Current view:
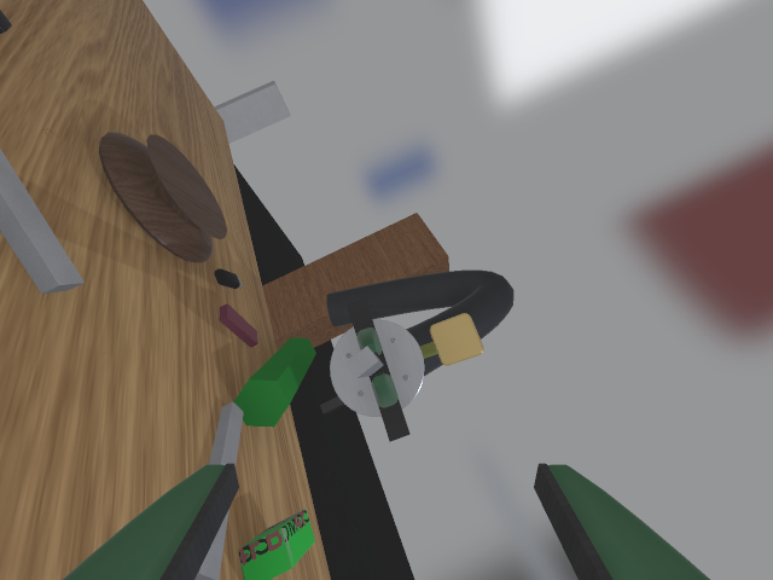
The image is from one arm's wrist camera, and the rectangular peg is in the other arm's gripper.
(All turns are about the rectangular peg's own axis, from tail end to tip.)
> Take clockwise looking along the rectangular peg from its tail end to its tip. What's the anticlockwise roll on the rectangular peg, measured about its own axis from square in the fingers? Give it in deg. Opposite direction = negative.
-19

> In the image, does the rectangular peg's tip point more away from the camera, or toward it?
toward

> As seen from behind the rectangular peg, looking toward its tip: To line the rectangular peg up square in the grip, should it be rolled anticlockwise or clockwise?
anticlockwise
